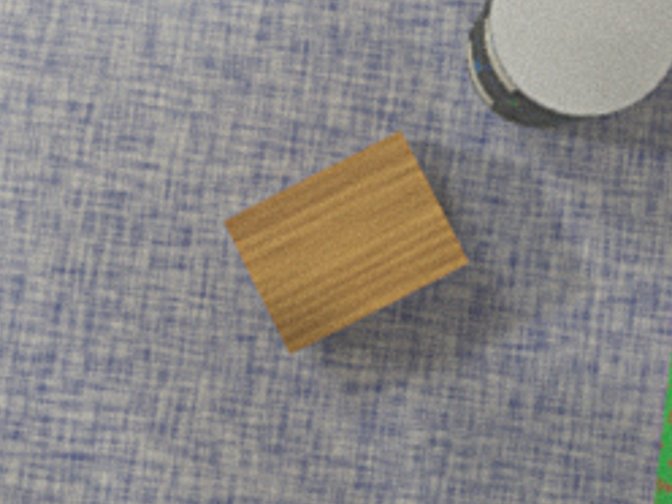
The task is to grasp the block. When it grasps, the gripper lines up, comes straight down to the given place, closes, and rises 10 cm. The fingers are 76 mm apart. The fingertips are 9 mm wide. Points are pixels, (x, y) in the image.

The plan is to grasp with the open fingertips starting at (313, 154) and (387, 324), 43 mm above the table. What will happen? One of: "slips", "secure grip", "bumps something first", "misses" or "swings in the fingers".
secure grip
